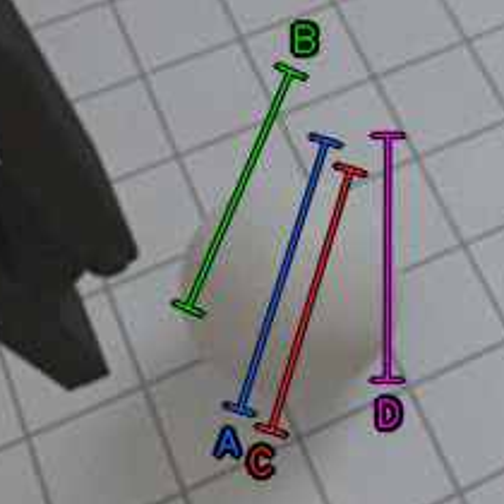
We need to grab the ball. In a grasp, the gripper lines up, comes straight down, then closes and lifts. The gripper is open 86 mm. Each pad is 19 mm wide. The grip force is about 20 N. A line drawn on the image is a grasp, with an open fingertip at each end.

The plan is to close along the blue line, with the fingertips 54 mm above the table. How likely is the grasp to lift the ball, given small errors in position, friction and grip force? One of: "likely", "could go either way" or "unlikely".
unlikely
